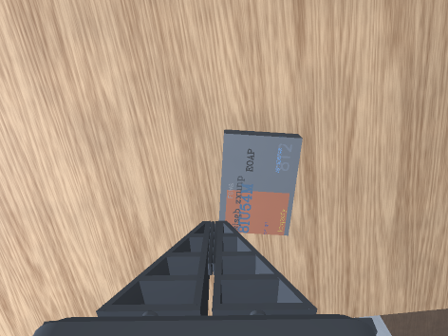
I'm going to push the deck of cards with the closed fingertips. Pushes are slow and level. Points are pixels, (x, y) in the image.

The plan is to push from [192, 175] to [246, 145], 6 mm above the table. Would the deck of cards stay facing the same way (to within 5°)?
No.
